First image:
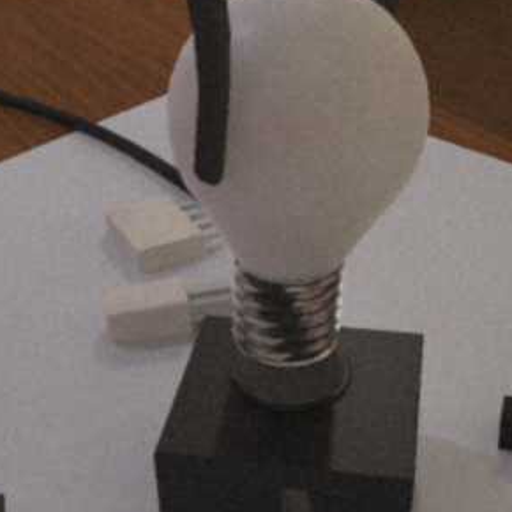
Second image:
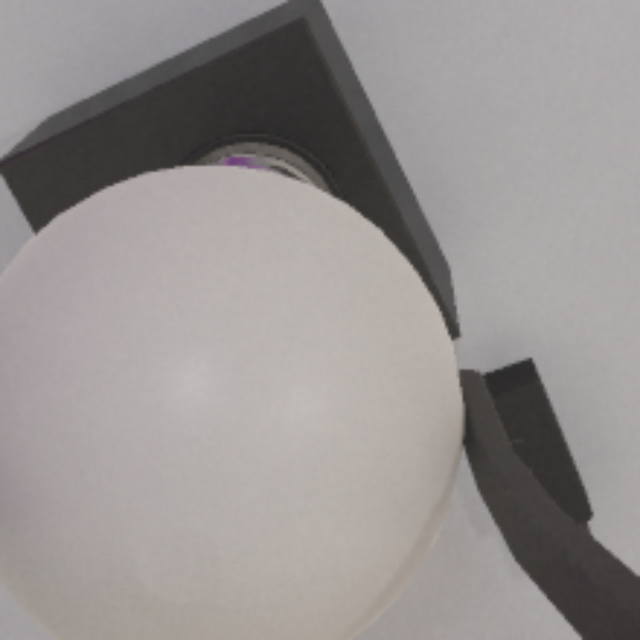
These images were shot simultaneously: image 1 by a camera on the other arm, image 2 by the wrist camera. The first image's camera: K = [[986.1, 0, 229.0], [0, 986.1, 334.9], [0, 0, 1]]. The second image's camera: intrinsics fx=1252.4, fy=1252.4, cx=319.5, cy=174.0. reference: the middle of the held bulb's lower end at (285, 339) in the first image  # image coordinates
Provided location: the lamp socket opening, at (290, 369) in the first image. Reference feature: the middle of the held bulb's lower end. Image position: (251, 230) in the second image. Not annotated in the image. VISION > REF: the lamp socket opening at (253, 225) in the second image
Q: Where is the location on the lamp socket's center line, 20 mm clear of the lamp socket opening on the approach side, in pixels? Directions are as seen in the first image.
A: (290, 302)

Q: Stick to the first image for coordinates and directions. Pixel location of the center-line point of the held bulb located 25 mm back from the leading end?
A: (289, 251)

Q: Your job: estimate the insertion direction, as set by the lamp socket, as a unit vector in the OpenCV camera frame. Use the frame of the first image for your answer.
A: [0.03, 0.80, 0.59]

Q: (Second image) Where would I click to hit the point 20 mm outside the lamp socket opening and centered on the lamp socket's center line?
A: (239, 268)

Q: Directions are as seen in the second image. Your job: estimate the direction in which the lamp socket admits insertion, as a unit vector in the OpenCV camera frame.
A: [0.04, -0.27, 0.96]

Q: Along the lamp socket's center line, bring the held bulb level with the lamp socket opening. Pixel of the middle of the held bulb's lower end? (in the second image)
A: (256, 214)

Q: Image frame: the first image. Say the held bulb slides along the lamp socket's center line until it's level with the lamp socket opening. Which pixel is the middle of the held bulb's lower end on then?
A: (285, 365)

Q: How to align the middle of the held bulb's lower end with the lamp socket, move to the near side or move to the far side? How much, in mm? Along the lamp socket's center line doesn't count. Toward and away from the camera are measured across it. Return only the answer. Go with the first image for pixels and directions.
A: 1.6 mm to the near side

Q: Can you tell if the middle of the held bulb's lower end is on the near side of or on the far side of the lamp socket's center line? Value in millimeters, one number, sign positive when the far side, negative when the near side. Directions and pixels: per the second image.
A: -2.0

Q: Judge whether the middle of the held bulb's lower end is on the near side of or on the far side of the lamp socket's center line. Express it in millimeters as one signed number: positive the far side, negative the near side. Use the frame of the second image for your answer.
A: -2.0

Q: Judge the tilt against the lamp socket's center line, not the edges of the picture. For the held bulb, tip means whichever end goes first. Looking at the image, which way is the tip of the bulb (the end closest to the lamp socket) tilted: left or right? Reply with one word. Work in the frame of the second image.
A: left

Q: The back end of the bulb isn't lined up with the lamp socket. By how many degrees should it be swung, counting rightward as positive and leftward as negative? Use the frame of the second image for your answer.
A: -2°
